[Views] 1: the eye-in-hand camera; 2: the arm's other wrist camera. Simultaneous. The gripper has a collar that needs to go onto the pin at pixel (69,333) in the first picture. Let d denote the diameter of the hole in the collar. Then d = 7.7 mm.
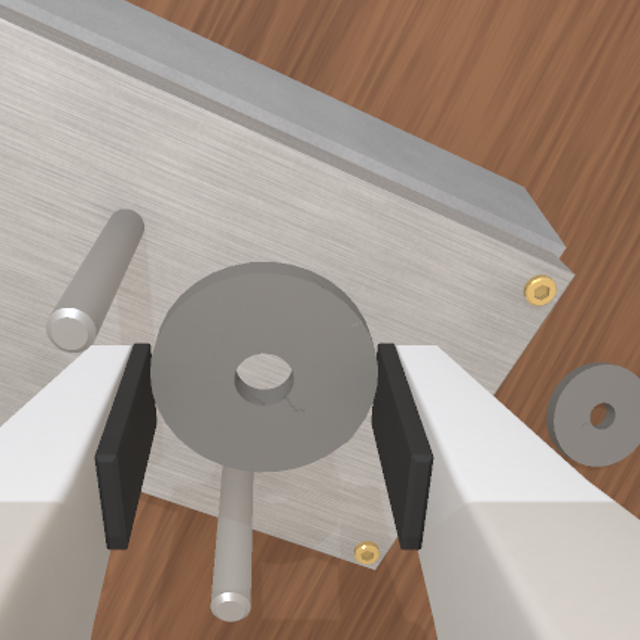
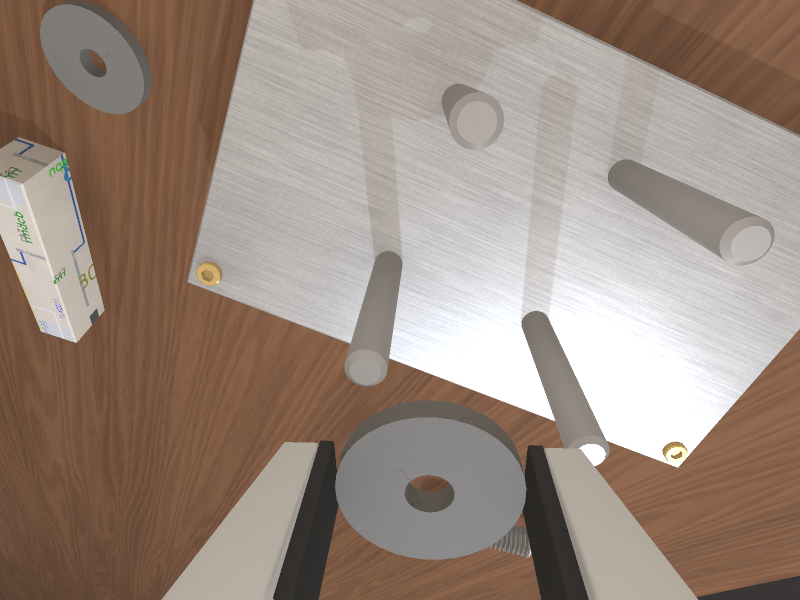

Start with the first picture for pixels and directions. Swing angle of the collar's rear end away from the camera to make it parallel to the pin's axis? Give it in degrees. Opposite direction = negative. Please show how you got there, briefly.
Leading end at [264, 364]
10 mm back along its center line: [264, 403]
If it were straight, that would be at [264, 403]
The difference has a component of 0.0 px farther from the camera
At about 7.15 px/mm, that's 0.0 / 7.15 = 0.0 mm
Its rear end leans asin(0.0 / 10) = 0° that way
Final answer: 0
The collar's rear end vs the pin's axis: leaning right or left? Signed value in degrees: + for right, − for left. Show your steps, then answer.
Leading end at [264, 364]
10 mm back along its center line: [264, 403]
If it were straight, that would be at [264, 403]
The difference has a component of 0.0 px left
At about 8.14 px/mm, that's 0.0 / 8.14 = 0.0 mm
Its rear end leans asin(0.0 / 10) = 0° that way
Final answer: 0
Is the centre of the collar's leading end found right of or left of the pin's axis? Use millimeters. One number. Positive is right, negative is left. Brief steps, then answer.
Leading end at [264, 364], pin at [69, 333]
Gap along the axis ≈ 6.6 mm
Pushed straight on, it lands at [264, 342]
Its miss has a component of 190.5 px right
Scale that way ≈ 7.18 px/mm
Offset = 190.5 / 7.18 = 26.5 mm
Final answer: 26.5
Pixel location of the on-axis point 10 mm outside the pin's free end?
[51, 367]
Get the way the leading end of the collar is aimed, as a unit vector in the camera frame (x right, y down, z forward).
[0.00, -0.48, 0.88]
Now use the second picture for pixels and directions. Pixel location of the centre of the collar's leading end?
[429, 473]
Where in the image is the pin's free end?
[589, 455]
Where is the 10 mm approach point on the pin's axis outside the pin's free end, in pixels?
[609, 501]
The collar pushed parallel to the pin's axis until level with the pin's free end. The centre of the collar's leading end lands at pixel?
[429, 445]
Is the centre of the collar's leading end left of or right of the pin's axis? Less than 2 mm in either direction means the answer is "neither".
left
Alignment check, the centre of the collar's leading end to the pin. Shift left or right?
right
